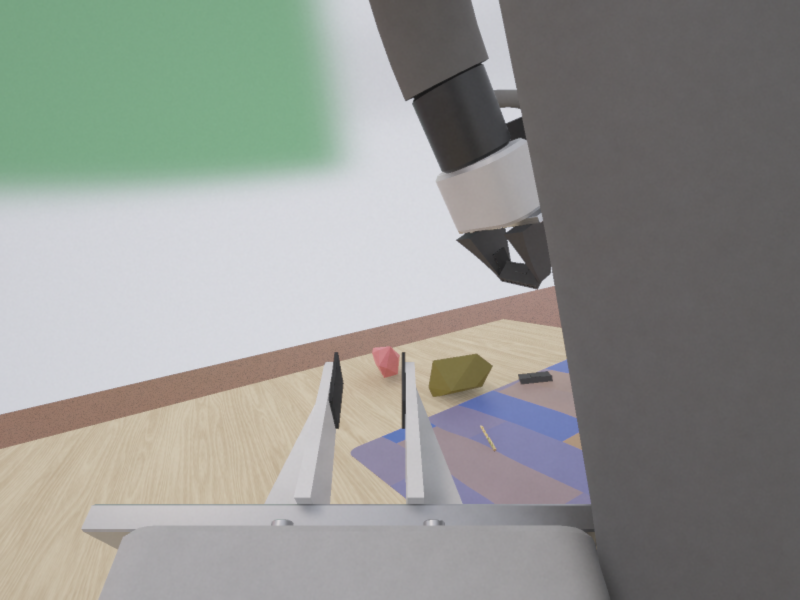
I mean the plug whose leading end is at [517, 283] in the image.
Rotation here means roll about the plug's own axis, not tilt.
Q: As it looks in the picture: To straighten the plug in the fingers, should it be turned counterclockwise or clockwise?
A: counterclockwise
